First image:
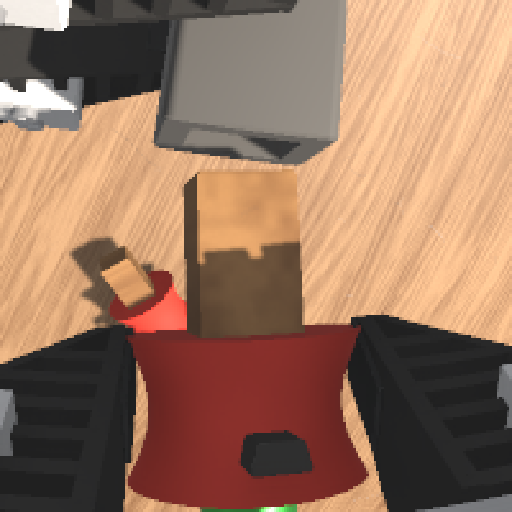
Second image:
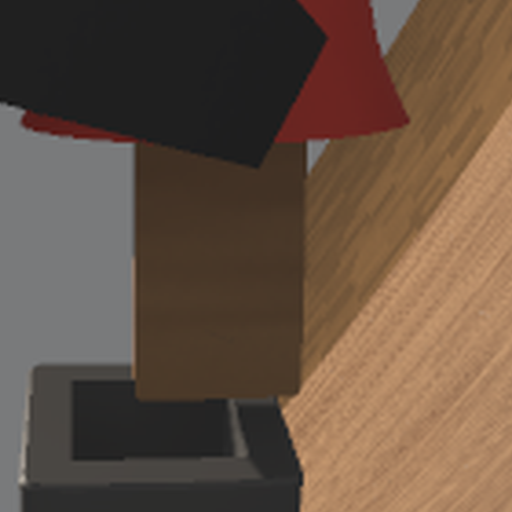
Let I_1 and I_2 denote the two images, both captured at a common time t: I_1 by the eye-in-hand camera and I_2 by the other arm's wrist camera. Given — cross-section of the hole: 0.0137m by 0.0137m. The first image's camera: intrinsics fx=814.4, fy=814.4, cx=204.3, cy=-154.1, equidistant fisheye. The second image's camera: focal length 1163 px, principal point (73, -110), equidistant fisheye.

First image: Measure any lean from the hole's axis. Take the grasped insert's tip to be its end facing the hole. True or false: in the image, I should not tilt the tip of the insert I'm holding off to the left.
True
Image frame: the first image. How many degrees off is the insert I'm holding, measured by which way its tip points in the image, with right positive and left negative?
-8°
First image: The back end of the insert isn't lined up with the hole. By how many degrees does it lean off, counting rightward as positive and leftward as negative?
+8°
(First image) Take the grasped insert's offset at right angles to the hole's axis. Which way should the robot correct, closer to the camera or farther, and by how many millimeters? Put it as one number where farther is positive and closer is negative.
-5 mm
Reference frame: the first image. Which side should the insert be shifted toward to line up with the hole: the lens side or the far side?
the lens side
